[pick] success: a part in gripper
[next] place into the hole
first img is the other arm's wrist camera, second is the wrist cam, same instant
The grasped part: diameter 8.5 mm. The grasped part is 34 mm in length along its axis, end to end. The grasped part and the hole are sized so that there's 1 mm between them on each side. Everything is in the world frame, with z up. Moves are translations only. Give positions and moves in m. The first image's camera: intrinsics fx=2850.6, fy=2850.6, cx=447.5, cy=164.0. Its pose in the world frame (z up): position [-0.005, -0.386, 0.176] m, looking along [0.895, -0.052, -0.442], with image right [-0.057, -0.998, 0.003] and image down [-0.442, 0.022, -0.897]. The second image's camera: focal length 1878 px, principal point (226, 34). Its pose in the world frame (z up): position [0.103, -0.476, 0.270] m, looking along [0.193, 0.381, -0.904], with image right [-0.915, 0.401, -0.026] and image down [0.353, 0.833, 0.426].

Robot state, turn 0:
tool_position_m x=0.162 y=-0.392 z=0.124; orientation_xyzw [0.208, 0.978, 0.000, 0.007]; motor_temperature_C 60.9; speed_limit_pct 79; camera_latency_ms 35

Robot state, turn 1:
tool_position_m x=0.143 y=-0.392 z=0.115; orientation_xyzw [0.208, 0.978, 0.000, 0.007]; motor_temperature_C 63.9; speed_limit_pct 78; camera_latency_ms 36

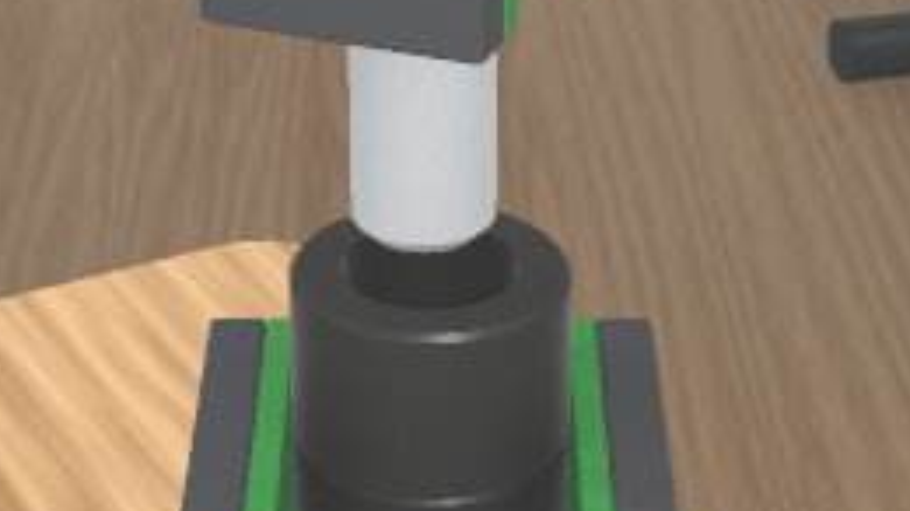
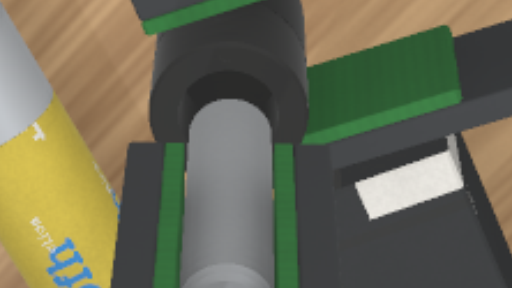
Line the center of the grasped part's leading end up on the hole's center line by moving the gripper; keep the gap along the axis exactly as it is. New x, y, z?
x=0.143 y=-0.392 z=0.115

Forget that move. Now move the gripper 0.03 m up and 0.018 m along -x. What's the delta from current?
x=-0.018 y=0.000 z=0.030

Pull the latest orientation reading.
[0.208, 0.978, 0.000, 0.007]
